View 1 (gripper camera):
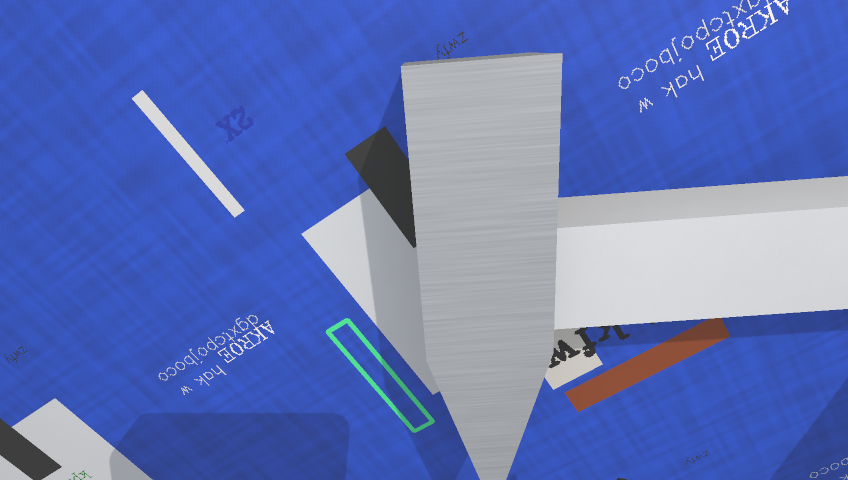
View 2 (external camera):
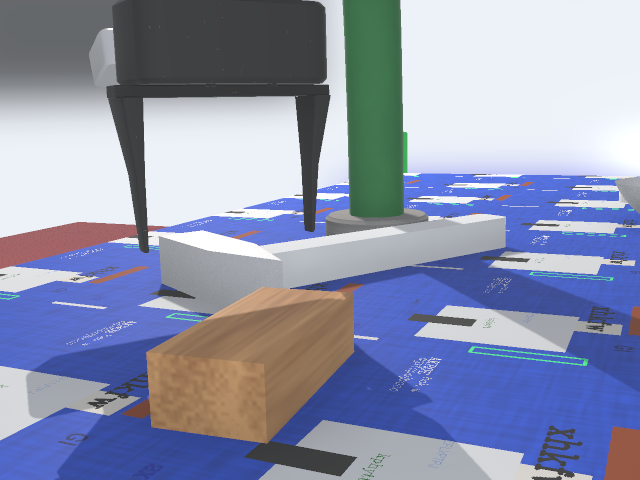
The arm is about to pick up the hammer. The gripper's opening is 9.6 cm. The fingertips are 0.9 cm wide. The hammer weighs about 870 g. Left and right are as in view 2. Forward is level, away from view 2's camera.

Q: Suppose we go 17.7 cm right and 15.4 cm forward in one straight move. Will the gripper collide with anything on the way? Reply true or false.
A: false
